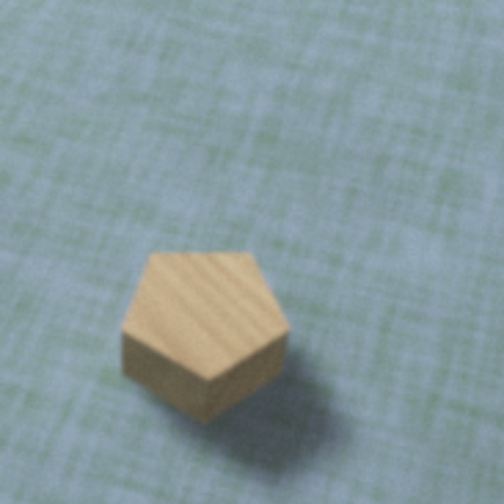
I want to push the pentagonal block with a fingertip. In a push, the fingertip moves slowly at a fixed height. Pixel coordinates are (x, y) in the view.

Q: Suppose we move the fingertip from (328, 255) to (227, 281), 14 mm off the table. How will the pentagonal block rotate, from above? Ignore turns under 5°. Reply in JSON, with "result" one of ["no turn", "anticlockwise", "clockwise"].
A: {"result": "anticlockwise"}
